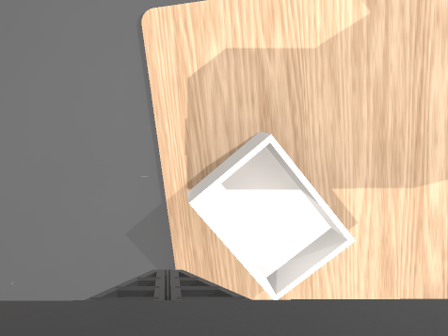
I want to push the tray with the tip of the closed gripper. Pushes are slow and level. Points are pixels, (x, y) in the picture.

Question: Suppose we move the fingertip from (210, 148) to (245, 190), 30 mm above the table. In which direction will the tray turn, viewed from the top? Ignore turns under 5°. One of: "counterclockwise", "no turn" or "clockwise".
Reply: no turn
